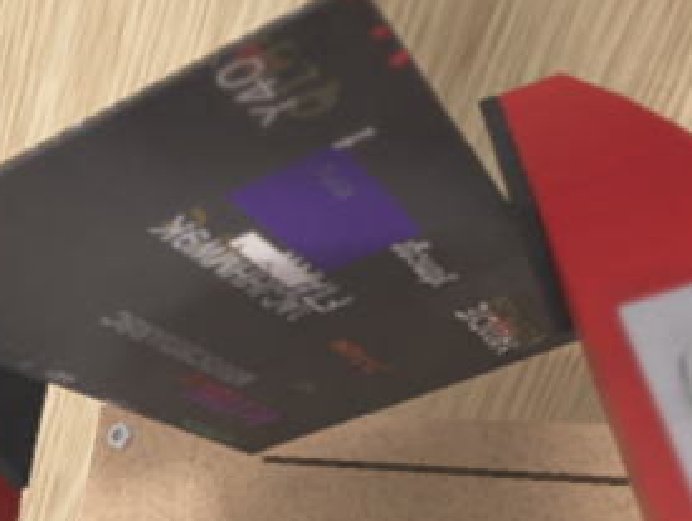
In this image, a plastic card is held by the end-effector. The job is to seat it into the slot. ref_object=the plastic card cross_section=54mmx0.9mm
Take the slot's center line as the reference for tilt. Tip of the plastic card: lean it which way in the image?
Left

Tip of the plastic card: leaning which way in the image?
Right

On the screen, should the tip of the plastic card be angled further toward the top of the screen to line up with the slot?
No

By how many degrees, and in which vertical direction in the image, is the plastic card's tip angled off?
3° up

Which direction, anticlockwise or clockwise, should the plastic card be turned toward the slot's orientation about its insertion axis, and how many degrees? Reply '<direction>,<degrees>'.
clockwise,20

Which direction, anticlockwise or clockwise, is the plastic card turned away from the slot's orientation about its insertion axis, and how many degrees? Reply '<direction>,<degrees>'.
anticlockwise,20

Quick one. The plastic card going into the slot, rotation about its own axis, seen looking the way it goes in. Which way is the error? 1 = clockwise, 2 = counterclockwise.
2

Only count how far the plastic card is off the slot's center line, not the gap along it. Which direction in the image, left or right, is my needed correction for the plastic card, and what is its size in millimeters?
Right, 1 mm

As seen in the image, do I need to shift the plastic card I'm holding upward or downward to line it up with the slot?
downward

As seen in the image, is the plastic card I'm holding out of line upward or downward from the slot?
upward

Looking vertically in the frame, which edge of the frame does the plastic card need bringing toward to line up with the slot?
The bottom edge
